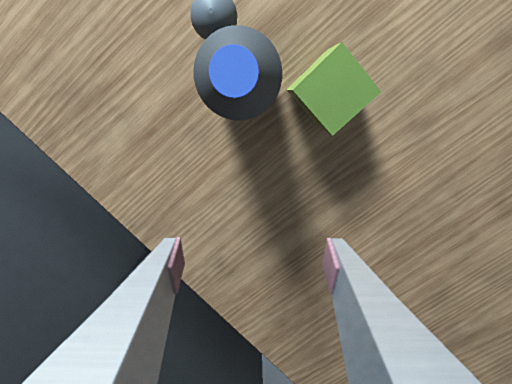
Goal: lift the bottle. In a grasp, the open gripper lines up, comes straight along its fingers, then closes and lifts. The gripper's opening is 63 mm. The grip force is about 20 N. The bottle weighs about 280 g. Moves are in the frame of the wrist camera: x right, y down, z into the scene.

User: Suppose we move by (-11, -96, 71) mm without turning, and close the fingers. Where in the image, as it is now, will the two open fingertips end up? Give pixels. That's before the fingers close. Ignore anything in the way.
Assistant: (191, 89) and (284, 89)

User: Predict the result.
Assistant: It's held firmly, and lifts cleanly.
